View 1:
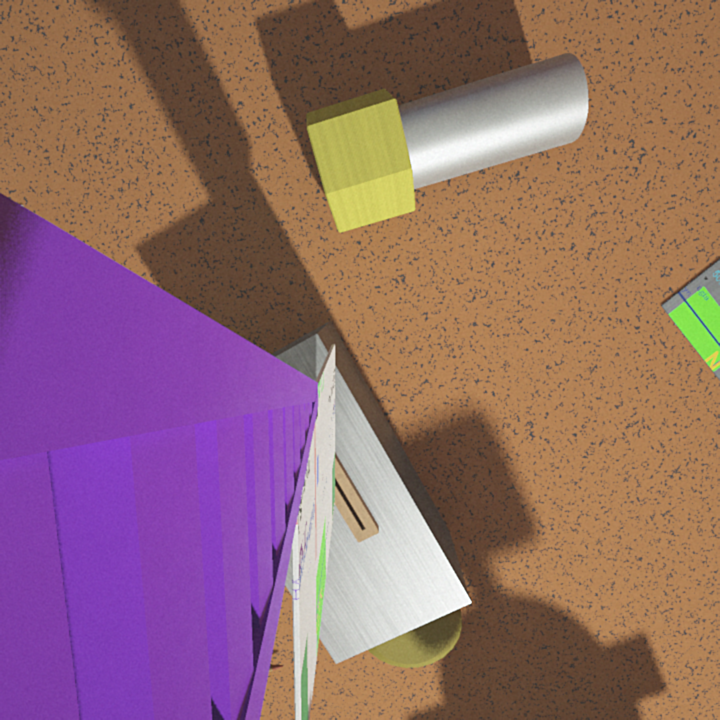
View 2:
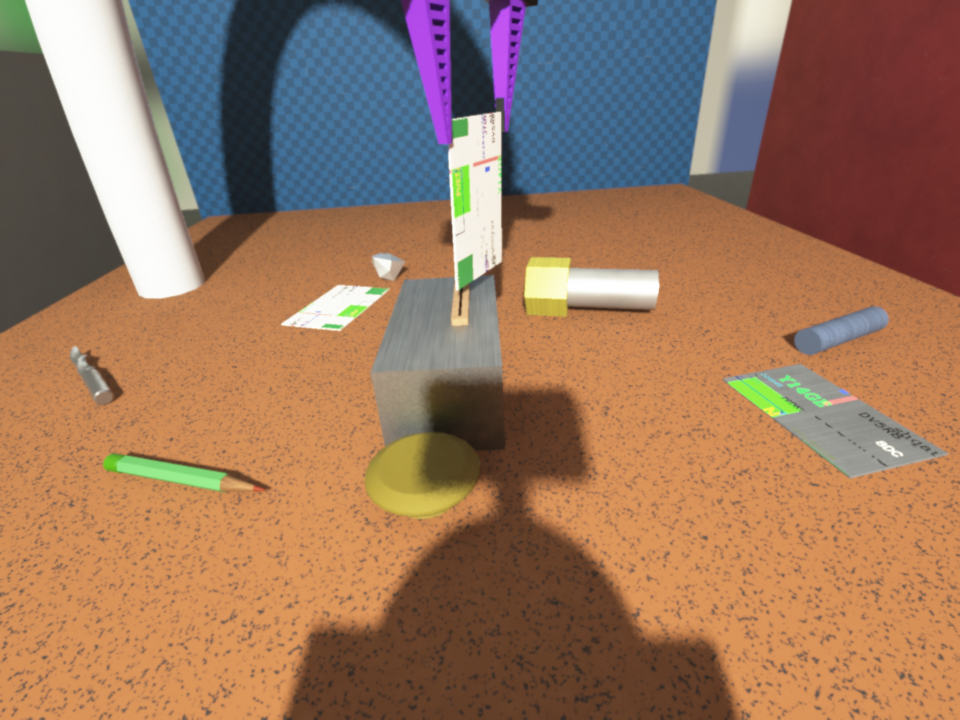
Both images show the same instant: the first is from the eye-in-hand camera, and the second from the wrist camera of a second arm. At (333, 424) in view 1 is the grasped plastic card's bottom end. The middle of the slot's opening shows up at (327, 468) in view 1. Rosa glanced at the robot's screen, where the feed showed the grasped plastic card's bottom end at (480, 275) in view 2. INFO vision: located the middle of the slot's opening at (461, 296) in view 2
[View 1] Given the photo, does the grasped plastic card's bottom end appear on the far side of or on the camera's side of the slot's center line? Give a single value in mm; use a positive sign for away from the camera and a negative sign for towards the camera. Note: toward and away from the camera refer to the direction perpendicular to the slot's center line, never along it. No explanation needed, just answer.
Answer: -18.8
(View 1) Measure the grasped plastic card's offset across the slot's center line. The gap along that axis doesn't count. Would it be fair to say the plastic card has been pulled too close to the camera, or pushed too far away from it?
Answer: pulled
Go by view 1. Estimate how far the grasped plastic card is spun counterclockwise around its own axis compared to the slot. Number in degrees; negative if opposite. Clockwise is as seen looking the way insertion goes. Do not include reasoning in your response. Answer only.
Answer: -30
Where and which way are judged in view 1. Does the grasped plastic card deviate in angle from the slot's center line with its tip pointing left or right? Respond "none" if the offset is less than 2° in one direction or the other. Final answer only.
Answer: none
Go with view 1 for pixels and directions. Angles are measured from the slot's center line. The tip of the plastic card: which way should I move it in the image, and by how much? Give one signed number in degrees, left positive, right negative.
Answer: -2°
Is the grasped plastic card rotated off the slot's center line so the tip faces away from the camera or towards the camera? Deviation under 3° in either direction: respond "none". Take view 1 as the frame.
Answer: none
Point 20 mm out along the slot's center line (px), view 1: (320, 495)
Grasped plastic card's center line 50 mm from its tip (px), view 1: (319, 497)
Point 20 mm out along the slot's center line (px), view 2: (458, 263)
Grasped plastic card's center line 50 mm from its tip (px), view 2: (478, 189)
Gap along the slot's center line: 6.9 mm
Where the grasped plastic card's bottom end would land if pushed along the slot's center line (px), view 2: (480, 285)
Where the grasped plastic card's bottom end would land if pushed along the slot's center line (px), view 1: (335, 418)
